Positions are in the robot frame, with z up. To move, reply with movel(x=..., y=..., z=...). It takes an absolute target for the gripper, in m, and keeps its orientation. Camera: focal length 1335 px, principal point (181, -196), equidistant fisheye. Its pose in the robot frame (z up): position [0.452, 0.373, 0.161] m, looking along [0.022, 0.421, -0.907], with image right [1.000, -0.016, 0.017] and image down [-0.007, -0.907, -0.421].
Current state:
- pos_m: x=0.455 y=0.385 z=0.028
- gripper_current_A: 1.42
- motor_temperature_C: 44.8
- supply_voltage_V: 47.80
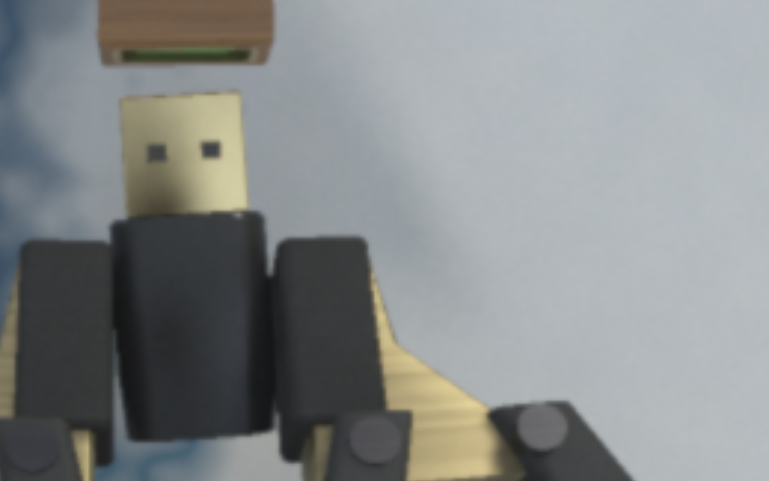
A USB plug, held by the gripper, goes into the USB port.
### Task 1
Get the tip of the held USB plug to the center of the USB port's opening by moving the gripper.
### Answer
movel(x=0.456, y=0.388, z=0.033)
